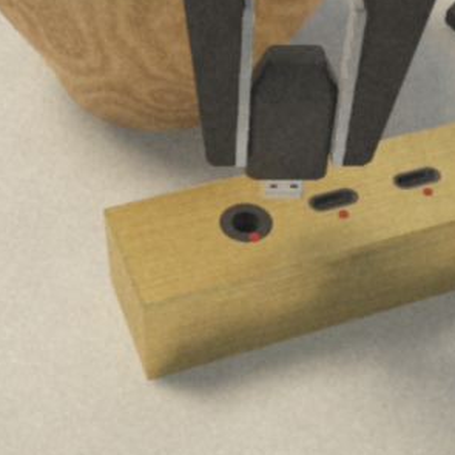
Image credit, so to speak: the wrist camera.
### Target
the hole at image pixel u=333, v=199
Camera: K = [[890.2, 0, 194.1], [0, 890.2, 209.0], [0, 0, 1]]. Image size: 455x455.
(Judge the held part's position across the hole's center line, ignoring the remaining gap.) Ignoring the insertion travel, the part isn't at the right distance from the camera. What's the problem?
It's too close to the camera.
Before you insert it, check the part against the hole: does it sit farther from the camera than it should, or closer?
Closer
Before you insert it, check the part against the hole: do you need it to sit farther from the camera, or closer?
Farther
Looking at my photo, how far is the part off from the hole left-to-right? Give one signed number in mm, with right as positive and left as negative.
-9.9 mm
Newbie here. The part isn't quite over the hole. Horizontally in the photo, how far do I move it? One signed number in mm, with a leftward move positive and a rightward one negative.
-9.9 mm
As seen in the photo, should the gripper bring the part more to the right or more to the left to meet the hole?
It should bring it more to the right.
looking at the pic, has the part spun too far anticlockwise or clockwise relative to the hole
clockwise
